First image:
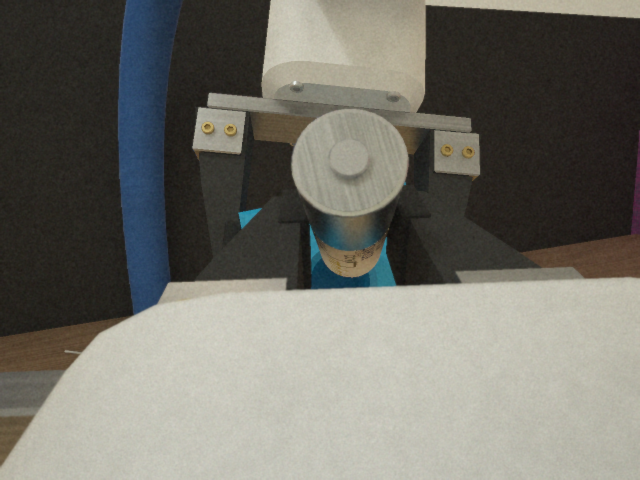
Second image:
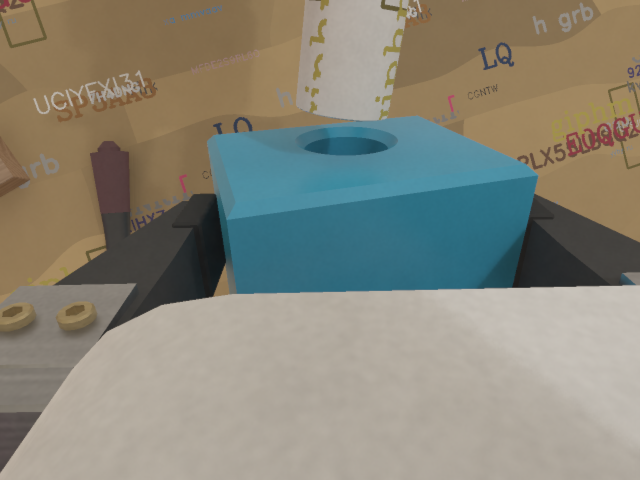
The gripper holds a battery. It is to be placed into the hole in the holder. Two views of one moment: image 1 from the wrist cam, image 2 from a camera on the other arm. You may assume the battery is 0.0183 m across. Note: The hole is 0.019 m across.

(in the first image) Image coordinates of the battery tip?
(350, 247)

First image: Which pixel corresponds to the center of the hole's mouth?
(341, 279)

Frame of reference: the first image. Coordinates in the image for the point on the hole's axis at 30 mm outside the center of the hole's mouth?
(355, 259)

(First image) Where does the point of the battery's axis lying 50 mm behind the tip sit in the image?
(349, 192)

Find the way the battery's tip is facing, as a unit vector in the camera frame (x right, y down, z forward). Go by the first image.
[0.07, 0.22, 0.97]

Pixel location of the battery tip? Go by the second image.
(341, 111)

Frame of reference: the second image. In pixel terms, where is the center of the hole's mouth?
(346, 139)

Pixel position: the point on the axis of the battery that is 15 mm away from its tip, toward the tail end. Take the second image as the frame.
(353, 27)

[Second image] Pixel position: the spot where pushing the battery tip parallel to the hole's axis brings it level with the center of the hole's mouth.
(341, 151)

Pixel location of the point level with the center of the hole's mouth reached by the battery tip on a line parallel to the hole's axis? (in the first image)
(347, 253)

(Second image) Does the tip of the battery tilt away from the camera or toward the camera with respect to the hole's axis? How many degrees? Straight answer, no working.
toward, 3°

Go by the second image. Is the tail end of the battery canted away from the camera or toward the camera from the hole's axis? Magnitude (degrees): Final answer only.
away, 3°

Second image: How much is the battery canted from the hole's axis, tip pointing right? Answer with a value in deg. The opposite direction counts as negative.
-8

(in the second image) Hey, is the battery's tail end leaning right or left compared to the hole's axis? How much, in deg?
right, 8°

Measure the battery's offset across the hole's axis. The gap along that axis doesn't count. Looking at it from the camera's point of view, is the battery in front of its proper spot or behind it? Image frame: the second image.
front

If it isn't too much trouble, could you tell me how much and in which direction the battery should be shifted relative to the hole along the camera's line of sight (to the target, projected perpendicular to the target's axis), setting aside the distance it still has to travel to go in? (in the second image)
9 mm away from the camera

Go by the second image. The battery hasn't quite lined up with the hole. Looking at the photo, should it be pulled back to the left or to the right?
It should be pulled back to the right.
